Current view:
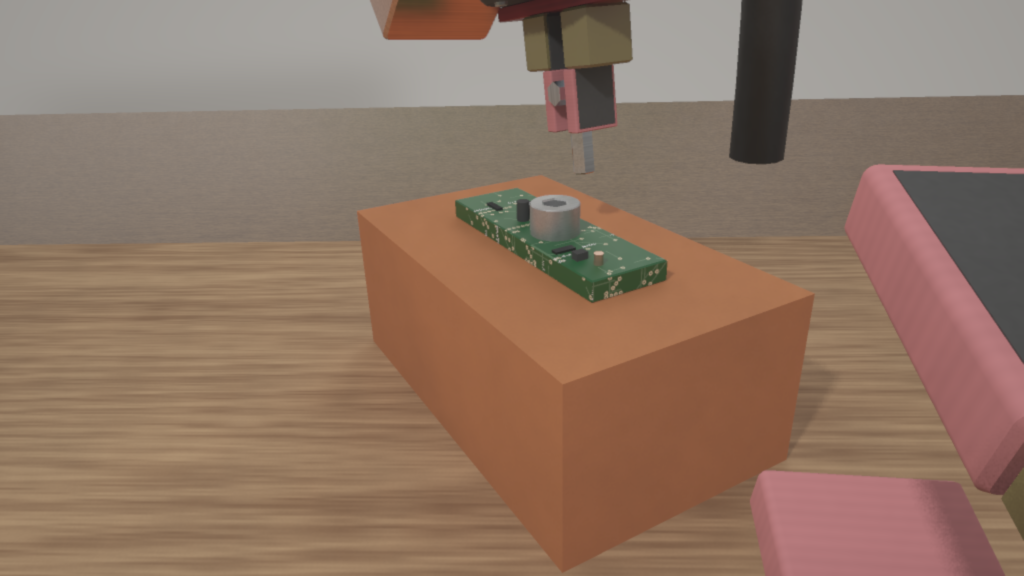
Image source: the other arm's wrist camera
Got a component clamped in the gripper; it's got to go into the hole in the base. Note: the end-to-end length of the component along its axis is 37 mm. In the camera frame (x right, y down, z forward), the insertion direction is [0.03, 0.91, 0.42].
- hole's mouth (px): [555, 202]
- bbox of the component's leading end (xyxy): [575, 171, 593, 174]
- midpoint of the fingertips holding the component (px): [582, 129]
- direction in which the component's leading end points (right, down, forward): [0.11, 0.95, 0.30]
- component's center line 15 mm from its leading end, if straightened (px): [584, 136]
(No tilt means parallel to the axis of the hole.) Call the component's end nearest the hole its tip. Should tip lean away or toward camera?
away
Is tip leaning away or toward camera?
toward
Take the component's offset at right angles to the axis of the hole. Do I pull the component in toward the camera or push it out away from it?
Pull it in toward the camera, 22.3 mm.
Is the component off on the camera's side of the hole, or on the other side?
the other side
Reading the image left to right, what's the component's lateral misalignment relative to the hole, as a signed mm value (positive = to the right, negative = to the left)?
+11.5 mm
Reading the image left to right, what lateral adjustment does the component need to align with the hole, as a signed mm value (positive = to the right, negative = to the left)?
-11.5 mm
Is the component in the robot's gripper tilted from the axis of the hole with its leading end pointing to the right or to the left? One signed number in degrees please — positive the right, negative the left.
5
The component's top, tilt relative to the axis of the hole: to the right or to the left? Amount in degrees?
left, 5 degrees
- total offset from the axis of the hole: 25.1 mm
